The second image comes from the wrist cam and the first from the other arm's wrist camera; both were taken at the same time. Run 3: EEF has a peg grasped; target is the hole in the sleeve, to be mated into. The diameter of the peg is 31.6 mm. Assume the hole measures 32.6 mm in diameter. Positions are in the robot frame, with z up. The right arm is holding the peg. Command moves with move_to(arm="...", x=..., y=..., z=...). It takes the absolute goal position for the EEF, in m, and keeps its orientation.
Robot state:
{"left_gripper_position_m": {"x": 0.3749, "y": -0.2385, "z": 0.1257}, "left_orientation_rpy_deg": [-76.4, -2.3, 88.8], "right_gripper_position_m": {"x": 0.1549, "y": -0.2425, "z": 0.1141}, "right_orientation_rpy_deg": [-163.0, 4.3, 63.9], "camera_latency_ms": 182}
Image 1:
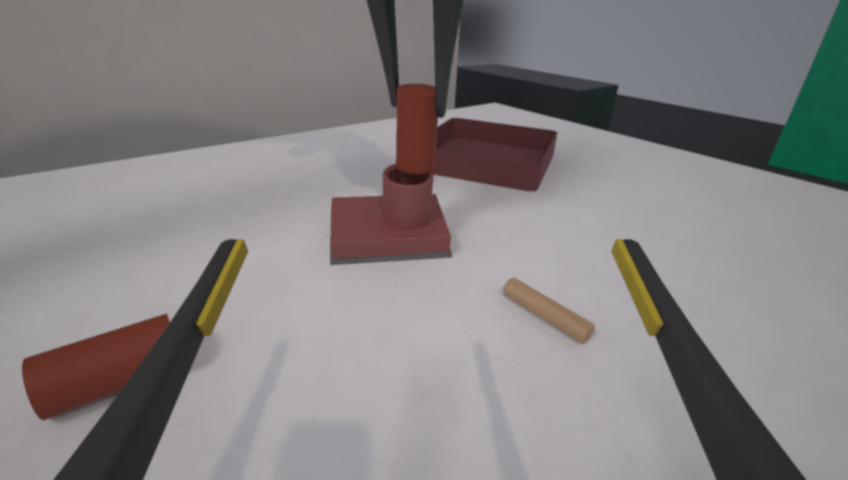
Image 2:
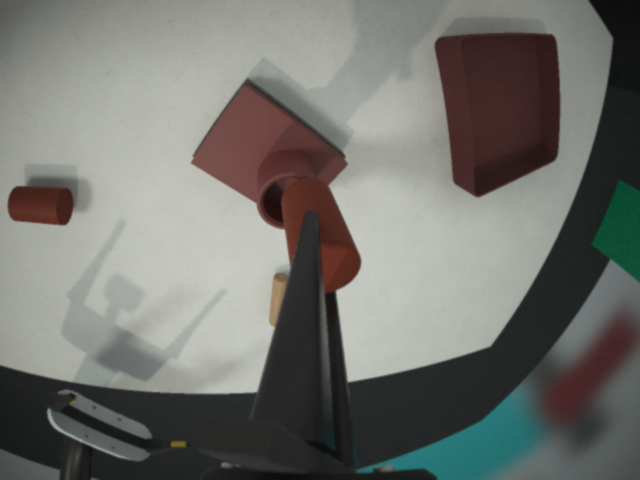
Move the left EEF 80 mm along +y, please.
move_to(arm="left", x=0.3749, y=-0.1585, z=0.1257)
